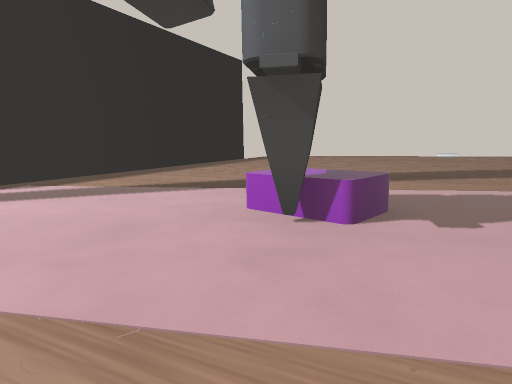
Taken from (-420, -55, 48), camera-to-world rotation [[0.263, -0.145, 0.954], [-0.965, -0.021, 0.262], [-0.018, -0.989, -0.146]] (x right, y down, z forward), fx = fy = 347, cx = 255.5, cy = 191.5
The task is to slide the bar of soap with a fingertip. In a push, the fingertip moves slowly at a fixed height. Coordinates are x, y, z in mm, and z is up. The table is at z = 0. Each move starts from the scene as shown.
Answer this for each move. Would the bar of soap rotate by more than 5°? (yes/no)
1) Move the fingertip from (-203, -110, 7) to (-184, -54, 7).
no
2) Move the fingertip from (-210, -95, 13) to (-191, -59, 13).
no
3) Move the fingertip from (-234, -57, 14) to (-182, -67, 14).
yes
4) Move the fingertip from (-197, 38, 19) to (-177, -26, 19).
yes
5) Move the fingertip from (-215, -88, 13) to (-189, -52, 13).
no
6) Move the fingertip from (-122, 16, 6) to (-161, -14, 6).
no
